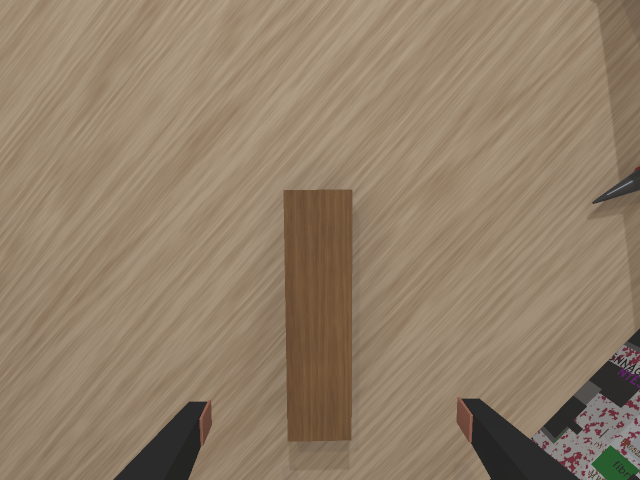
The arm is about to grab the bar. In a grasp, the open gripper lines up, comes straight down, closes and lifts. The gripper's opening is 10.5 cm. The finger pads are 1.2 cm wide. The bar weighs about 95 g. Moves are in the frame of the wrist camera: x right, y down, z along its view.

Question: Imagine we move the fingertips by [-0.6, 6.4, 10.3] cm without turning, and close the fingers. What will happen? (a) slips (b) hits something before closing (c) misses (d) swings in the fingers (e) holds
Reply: c

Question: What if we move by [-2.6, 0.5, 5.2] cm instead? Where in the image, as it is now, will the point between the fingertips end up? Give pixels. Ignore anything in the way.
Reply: [284, 381]

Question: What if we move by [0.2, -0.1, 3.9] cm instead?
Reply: [336, 378]
